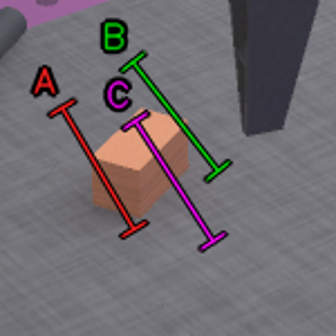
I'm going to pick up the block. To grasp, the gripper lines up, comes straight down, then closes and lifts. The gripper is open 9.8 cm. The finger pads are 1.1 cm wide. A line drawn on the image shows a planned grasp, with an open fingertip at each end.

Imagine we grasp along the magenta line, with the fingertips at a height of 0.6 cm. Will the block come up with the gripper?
Yes
